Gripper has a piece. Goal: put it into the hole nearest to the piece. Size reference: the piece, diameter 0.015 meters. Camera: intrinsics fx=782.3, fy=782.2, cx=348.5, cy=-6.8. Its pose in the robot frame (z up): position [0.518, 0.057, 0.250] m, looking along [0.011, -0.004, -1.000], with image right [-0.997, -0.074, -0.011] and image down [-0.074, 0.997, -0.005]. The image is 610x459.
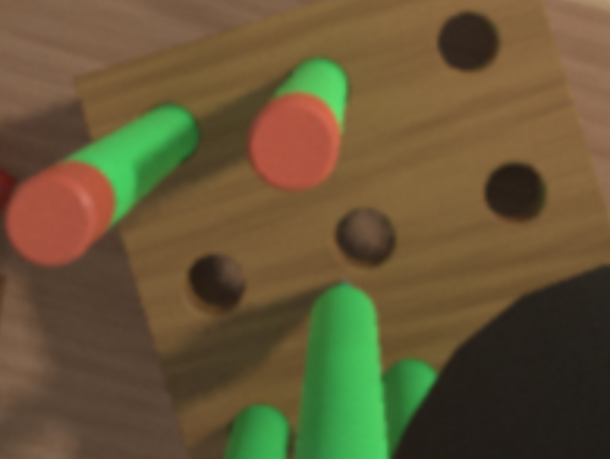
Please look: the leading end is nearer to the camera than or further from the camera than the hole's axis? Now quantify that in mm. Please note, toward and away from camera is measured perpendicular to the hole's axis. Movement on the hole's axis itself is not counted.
further, 10.6 mm

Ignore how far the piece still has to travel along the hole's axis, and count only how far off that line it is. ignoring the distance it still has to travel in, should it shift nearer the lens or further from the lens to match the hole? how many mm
nearer the lens, 10.6 mm

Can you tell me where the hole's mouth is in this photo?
(363, 239)

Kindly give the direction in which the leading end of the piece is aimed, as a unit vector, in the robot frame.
[0.01, 0.00, -1.00]

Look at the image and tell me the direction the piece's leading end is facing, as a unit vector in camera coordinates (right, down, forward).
[0.00, 0.00, 1.00]

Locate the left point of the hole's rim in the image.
(333, 239)

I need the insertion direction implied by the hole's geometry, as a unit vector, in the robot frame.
[0.00, 0.00, -1.00]

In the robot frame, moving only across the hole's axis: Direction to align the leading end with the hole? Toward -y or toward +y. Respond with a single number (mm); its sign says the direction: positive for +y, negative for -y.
-10.9

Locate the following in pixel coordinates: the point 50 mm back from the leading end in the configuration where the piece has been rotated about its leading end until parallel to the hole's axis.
(339, 374)

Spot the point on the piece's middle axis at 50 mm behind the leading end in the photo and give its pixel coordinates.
(342, 375)

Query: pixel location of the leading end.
(343, 282)

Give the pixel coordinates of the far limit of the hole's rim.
(363, 270)

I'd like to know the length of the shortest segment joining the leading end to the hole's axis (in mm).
11.7 mm
